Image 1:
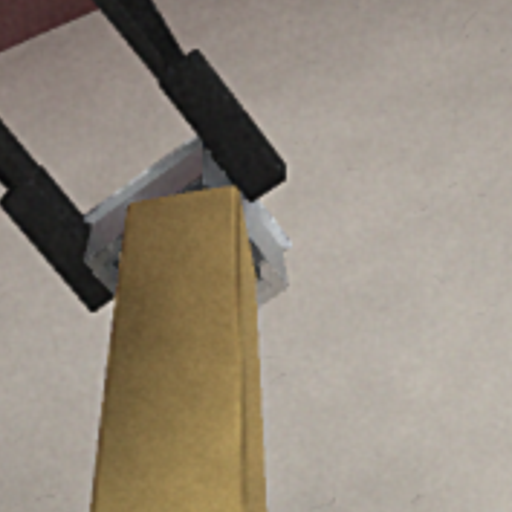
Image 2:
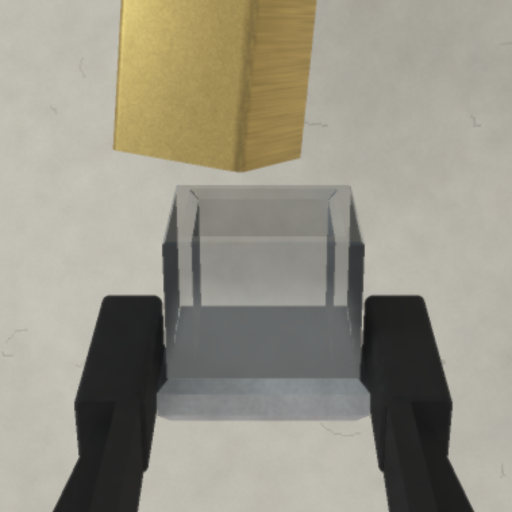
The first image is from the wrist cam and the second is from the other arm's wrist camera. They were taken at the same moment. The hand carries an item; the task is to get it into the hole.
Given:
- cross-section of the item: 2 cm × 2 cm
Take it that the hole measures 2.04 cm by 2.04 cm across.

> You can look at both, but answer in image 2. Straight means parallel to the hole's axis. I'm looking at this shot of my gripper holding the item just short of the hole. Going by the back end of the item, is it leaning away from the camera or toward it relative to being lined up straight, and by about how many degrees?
Away from the camera, 6°
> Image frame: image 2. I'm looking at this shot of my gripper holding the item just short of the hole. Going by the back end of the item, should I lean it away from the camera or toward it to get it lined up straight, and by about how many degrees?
Toward the camera, 6°
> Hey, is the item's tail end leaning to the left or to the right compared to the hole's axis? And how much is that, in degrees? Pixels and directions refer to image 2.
6° right
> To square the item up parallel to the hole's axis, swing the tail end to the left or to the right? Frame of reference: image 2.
left
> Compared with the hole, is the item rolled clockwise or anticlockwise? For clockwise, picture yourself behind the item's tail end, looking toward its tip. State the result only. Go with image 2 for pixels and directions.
clockwise
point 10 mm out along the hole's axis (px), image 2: [263, 145]
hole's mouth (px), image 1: [186, 274]
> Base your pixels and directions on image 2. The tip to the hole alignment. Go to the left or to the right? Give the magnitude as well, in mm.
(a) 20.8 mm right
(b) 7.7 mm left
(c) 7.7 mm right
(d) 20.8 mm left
c
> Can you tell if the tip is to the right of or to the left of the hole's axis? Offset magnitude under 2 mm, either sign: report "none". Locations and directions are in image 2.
left
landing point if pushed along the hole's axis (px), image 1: [192, 220]
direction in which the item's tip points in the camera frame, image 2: [-0.09, 0.95, 0.31]
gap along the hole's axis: 11.0 mm
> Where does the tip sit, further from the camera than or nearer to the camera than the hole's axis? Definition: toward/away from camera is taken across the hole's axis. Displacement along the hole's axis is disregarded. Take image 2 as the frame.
nearer
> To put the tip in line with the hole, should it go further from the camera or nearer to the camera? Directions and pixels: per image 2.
further
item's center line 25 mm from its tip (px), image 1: [189, 318]
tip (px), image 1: [192, 242]
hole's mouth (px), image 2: [263, 211]
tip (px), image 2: [209, 153]
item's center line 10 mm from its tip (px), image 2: [215, 80]
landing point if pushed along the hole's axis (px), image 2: [210, 229]
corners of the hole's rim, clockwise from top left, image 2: [198, 191], [328, 191], [335, 233], [191, 233]
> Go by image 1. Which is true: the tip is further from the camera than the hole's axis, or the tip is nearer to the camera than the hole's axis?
nearer
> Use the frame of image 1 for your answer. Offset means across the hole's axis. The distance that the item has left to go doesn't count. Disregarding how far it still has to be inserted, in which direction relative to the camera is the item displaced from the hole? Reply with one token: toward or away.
toward
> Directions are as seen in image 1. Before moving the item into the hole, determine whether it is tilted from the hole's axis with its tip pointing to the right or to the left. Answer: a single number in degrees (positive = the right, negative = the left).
0
